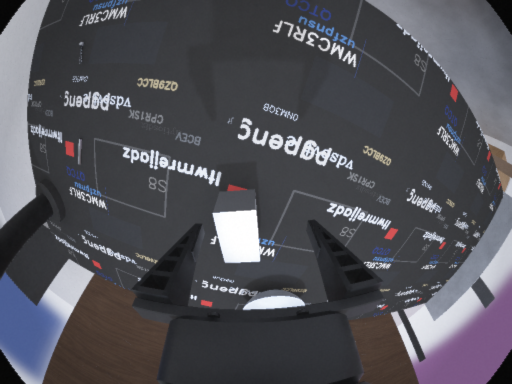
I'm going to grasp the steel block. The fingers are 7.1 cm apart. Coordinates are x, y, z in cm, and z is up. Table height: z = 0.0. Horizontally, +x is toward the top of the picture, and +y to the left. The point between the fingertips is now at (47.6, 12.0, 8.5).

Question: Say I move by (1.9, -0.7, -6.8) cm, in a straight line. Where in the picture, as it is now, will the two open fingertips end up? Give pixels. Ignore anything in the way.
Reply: (223, 167) and (297, 165)

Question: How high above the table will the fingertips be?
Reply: 1.7 cm

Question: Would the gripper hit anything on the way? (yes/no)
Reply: no

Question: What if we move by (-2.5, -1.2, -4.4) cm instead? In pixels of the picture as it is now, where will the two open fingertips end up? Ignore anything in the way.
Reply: (230, 220) and (304, 217)

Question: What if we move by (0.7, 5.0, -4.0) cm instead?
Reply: (160, 193) and (236, 191)

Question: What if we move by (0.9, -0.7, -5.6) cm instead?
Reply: (223, 182) and (300, 180)

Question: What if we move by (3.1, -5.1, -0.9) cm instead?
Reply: (279, 181) and (372, 179)

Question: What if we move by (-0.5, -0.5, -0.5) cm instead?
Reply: (213, 229) and (311, 225)

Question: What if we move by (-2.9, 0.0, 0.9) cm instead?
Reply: (208, 265) and (303, 263)
